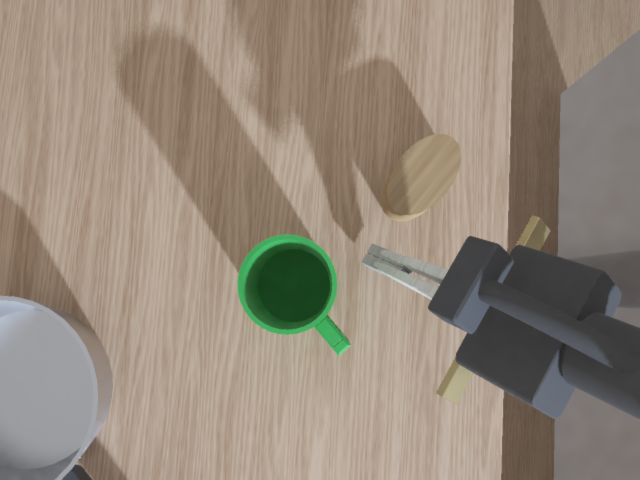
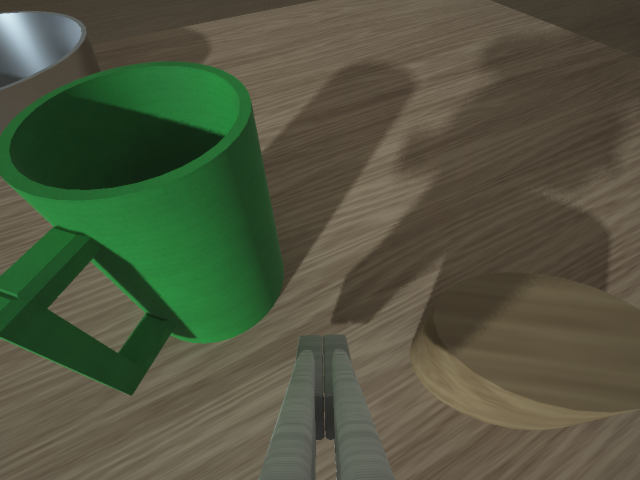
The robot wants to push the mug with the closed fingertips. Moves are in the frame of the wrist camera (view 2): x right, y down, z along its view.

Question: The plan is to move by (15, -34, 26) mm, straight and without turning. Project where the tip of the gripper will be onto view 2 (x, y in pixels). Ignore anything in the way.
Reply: (353, 261)

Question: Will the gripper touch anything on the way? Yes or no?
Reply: No
